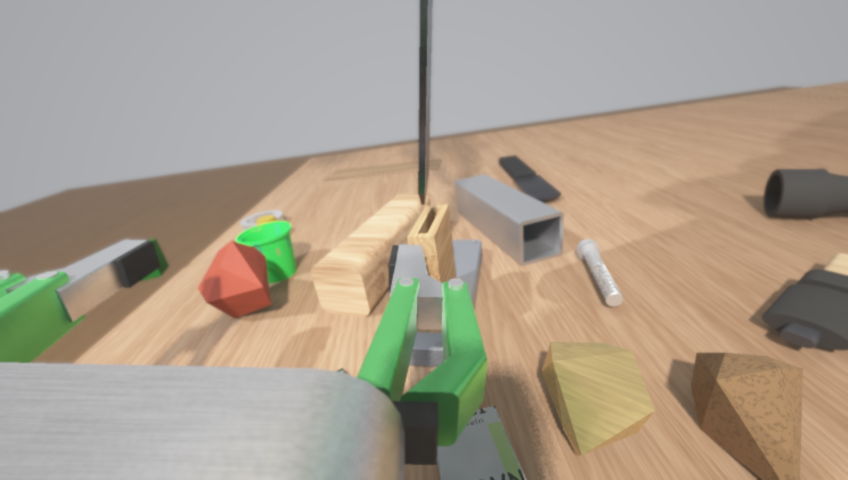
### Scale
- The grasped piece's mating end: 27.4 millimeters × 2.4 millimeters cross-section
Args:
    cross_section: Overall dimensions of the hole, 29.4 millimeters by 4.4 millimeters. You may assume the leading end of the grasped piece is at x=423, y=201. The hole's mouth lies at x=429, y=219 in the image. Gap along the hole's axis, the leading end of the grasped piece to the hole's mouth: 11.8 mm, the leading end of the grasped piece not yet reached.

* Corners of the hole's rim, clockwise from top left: x=431, y=207, x=440, y=207, x=427, y=233, x=417, y=233
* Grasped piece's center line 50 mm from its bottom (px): x=425, y=64
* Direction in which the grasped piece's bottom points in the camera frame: [-0.01, 0.89, 0.45]
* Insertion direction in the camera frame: [0.13, 0.90, 0.42]
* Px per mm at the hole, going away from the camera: 0.8
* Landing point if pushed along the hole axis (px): x=427, y=228
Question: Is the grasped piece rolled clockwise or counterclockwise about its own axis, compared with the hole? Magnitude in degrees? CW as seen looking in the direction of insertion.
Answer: Counterclockwise, 8°
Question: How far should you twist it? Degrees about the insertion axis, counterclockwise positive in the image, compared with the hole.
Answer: -8
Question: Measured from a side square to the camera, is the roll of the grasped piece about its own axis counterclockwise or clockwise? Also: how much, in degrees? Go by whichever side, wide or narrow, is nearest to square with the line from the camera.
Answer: Clockwise, 4°
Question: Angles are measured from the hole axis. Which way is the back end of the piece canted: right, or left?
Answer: It's canted right.
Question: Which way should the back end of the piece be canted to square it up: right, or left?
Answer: It should be canted left.
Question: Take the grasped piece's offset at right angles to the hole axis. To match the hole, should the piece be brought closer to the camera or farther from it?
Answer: Farther
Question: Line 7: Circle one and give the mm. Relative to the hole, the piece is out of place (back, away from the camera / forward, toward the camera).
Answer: Forward, toward the camera, 9 mm
